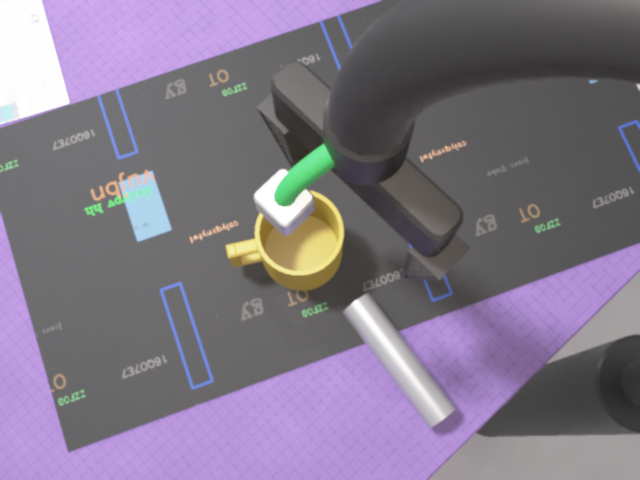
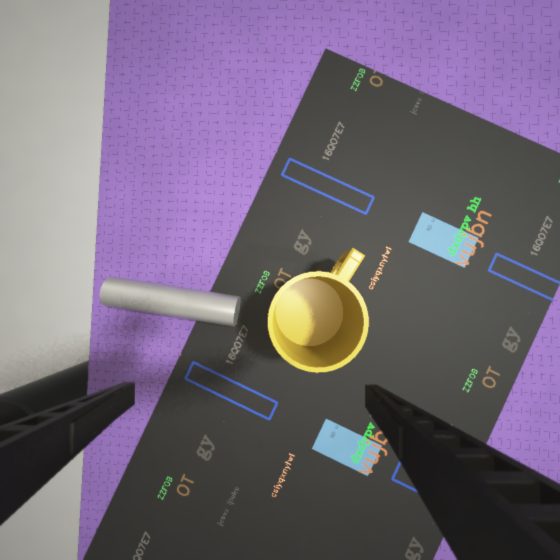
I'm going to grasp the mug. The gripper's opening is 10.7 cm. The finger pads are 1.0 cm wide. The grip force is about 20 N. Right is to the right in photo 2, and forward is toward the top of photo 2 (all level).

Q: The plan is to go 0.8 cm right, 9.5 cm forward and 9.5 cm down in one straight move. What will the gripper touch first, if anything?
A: Nothing
